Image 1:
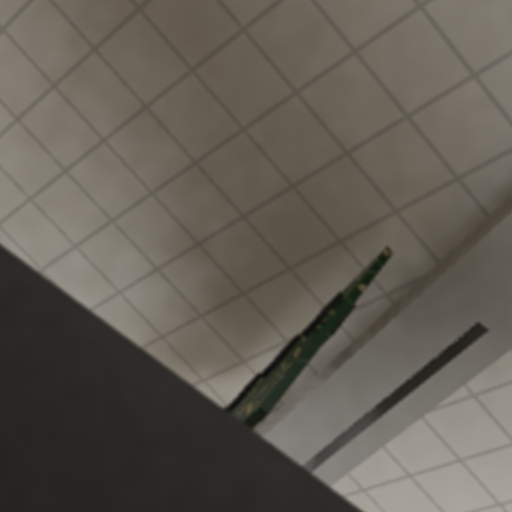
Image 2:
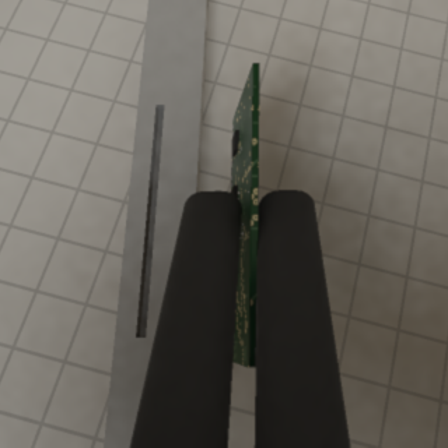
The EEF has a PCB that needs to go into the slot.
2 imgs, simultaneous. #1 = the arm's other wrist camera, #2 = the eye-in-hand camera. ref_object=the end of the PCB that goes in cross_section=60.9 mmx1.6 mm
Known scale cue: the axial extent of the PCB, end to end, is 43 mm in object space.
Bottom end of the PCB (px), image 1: (300, 338)
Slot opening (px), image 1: (385, 405)
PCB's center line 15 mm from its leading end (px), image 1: (260, 387)
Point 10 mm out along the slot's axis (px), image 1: (370, 443)
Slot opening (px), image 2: (151, 211)
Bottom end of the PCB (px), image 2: (232, 229)
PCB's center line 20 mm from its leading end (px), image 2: (241, 217)
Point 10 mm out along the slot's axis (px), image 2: (145, 205)
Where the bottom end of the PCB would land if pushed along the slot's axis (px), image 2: (233, 232)
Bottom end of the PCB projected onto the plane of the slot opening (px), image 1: (309, 322)

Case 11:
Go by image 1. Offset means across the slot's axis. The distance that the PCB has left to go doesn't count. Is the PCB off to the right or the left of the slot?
It's off to the left.

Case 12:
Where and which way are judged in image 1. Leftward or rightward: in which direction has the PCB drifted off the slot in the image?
Leftward

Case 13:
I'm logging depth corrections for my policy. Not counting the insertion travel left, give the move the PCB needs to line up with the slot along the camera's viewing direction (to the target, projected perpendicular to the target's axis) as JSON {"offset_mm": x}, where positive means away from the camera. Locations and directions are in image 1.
{"offset_mm": 12}

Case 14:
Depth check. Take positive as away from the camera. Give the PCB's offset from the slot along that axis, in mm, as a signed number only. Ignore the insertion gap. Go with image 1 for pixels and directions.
-12

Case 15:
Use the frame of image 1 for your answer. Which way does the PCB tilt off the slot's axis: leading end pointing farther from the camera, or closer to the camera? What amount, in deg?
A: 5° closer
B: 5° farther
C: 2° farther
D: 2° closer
C

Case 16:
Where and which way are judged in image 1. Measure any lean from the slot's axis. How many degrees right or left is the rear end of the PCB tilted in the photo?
8° left.

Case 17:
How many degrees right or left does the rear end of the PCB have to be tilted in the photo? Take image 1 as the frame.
8° right.
